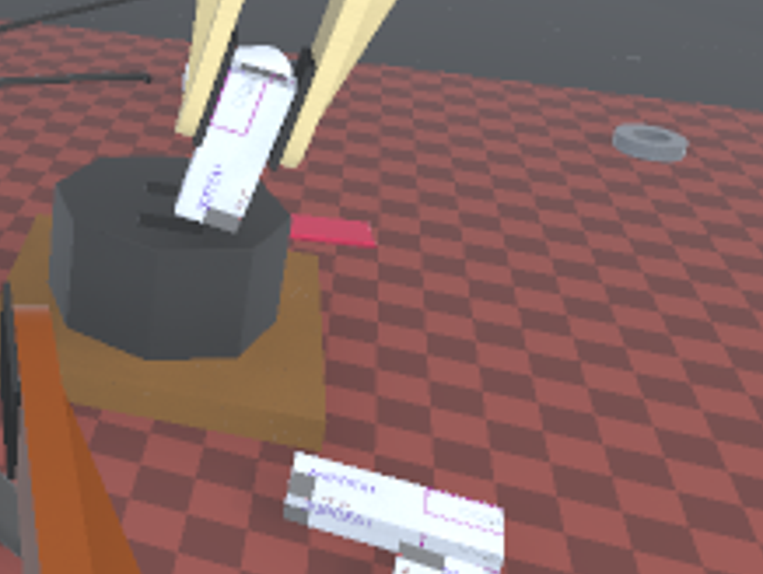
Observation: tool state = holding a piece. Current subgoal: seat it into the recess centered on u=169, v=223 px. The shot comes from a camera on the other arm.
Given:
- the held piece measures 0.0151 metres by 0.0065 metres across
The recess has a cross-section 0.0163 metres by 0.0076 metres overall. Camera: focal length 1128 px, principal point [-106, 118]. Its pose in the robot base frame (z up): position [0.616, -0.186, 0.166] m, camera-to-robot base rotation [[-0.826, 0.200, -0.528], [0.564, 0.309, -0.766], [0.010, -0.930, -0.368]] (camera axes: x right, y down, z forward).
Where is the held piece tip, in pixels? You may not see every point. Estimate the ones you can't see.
[205, 216]
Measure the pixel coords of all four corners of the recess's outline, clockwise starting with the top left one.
[138, 212], [204, 221], [202, 235], [134, 225]
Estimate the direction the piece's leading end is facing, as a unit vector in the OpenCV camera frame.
[-0.16, 0.83, 0.54]
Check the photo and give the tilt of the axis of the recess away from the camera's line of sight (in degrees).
64°
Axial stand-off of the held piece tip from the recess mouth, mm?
4 mm
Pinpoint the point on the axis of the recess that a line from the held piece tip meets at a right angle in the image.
[171, 210]
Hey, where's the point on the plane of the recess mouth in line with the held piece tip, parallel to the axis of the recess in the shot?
[203, 229]
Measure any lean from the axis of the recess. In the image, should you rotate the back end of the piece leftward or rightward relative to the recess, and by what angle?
Leftward, 12°
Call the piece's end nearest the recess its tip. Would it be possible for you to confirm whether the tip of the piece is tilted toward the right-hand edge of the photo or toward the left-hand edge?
It is tilted toward the left-hand edge.
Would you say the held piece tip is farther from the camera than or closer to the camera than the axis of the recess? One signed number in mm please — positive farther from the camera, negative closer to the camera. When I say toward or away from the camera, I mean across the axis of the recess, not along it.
-1
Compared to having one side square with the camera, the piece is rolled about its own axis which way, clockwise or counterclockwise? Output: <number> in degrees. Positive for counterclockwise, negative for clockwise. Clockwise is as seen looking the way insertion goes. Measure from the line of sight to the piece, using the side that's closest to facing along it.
7
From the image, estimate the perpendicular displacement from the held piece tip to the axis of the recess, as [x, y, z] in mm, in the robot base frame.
[4.6, -6.9, 0.0]
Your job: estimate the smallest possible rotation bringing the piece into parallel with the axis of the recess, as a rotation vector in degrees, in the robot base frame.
[14, 1, 0]
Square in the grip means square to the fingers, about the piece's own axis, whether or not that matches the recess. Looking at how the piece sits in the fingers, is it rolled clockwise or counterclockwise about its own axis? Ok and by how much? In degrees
0°
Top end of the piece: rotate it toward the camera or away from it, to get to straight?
Away
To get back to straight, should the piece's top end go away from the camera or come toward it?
Away
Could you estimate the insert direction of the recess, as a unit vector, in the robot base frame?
[0.00, 0.00, -1.00]
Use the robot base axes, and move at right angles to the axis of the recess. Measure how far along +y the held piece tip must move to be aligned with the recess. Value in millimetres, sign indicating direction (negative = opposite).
-7
